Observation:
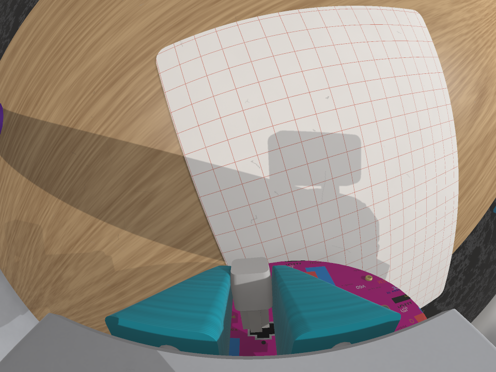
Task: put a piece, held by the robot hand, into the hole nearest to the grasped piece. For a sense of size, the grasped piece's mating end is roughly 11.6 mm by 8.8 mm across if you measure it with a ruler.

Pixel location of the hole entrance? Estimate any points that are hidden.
[262, 328]
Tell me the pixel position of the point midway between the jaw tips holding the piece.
[251, 281]
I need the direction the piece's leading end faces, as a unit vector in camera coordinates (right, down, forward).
[0.09, 0.97, 0.23]
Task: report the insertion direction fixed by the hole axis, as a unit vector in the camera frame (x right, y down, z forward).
[0.00, 0.97, 0.22]
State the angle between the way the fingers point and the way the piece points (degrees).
87°
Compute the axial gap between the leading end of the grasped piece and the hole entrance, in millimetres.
6.5 mm
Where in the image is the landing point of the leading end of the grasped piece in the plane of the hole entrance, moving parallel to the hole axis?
[255, 331]
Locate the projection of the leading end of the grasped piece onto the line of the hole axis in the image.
[263, 320]
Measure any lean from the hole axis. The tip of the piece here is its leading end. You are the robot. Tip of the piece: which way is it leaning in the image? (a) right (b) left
a
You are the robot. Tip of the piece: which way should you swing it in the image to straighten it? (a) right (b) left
b
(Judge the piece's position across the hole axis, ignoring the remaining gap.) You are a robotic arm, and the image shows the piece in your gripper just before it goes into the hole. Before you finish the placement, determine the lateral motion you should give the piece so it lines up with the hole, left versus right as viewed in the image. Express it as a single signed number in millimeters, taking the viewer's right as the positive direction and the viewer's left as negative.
+3.2 mm
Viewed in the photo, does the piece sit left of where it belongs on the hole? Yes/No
Yes
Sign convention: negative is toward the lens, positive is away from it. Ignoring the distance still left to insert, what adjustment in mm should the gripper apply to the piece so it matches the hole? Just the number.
2.1
